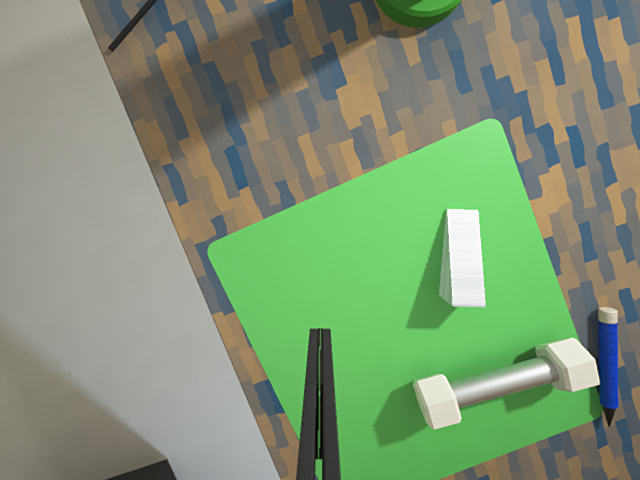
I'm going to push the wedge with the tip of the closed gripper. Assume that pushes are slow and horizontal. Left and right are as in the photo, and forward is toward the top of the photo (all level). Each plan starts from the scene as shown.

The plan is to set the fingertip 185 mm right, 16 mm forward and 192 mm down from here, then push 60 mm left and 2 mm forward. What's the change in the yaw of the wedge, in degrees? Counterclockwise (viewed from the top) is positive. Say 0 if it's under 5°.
41

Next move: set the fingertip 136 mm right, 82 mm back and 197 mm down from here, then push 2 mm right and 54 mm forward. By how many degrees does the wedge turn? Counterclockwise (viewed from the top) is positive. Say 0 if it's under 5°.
0

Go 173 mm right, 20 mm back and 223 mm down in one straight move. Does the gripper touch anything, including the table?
Yes.
